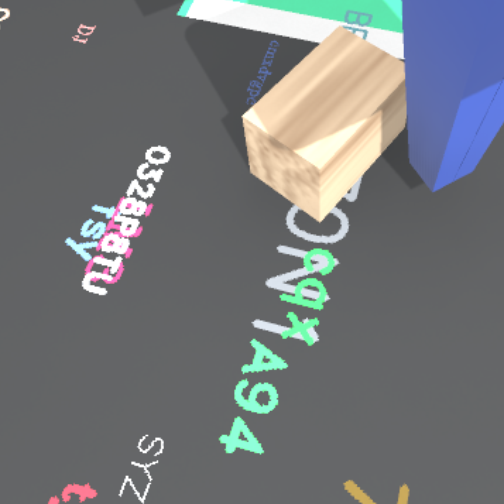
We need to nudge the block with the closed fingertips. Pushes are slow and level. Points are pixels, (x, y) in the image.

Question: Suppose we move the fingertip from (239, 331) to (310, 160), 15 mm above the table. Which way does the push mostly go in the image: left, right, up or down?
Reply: up

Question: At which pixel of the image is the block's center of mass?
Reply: (330, 122)

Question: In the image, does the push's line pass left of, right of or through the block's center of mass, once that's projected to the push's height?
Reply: Through it

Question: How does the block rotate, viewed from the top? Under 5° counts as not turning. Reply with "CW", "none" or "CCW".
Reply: none
